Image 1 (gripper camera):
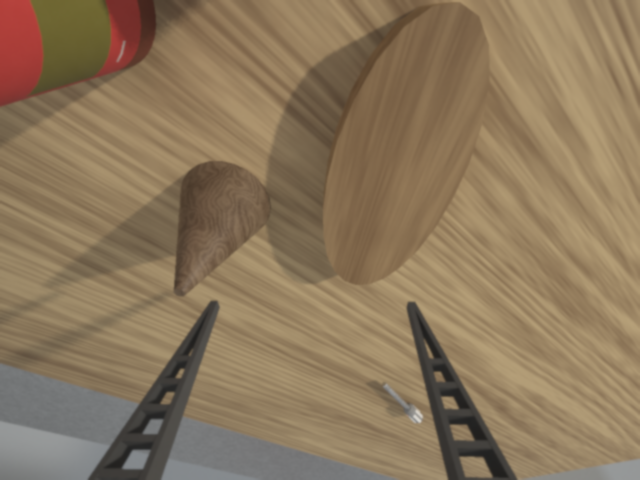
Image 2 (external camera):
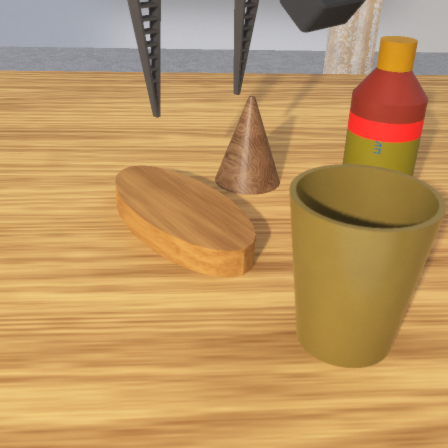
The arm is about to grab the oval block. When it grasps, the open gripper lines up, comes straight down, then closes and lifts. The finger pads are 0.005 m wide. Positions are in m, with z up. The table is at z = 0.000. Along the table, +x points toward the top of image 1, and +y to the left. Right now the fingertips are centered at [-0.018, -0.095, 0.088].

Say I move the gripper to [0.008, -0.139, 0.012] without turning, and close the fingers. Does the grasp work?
Yes

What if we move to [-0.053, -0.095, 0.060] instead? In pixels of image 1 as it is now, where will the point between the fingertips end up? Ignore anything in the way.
[314, 304]

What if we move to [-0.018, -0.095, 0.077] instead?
[312, 287]
